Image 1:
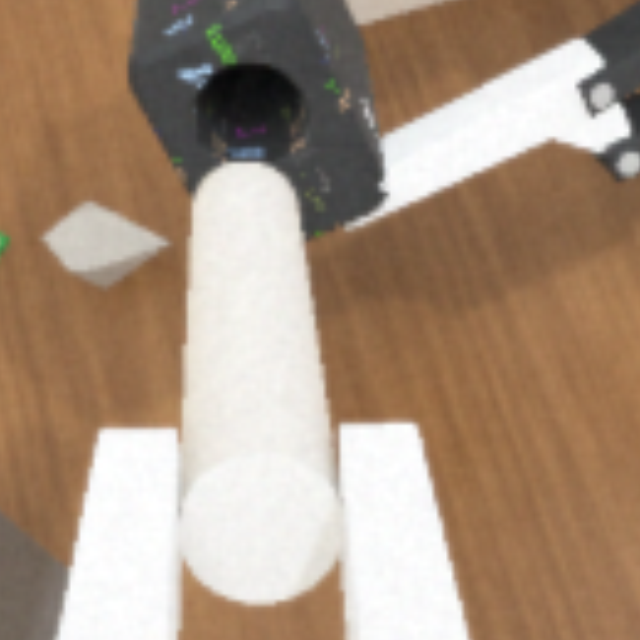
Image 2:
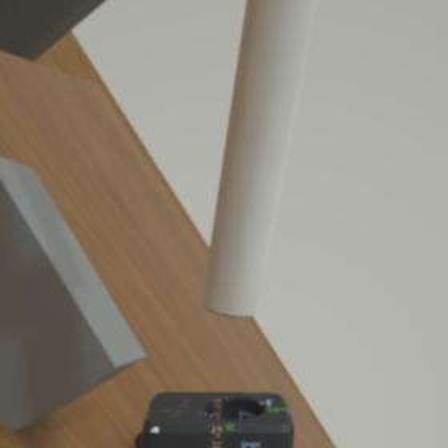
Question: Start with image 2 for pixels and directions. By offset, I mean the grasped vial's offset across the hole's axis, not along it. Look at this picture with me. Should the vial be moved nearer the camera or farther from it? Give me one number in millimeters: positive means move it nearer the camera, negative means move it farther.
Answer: +2 mm
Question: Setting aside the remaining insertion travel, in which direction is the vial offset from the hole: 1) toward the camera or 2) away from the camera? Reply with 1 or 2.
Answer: 2
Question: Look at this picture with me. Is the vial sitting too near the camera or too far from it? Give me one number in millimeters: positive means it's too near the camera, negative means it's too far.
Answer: -2 mm
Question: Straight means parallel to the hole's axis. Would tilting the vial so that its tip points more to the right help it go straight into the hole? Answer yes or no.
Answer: yes
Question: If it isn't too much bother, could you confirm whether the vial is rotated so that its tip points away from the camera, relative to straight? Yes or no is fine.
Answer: Yes
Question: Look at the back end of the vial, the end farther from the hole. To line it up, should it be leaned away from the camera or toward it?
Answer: Away
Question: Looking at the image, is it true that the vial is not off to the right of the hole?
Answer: Yes
